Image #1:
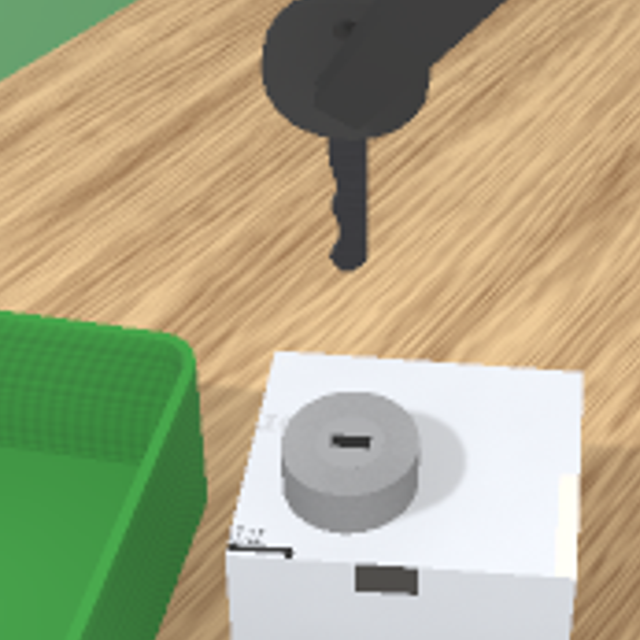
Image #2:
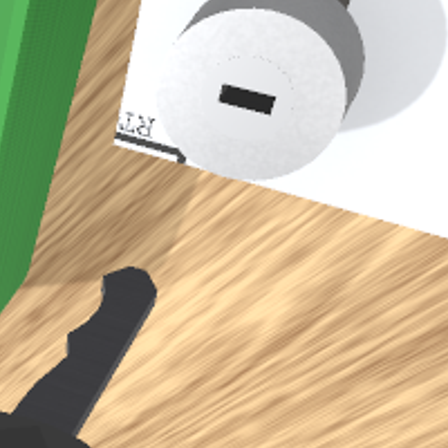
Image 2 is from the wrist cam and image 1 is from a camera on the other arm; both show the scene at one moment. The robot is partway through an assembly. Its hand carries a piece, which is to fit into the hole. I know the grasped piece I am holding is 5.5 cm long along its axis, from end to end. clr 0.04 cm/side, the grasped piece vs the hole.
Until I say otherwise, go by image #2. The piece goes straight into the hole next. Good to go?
No. Turn the piece 2.9° clockwise, as seen from its back end. Then slide it straight in.
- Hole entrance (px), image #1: (350, 441)
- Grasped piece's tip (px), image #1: (348, 268)
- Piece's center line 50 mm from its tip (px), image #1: (346, 25)
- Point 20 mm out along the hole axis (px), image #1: (349, 366)
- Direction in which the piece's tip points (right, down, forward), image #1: [-0.08, 0.82, 0.57]
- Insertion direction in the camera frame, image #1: [-0.08, 0.81, 0.58]
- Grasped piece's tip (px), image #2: (136, 275)
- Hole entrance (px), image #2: (246, 99)
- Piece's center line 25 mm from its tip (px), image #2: (53, 408)
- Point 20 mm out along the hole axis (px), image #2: (201, 171)
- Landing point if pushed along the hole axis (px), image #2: (246, 99)
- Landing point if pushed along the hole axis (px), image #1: (350, 442)
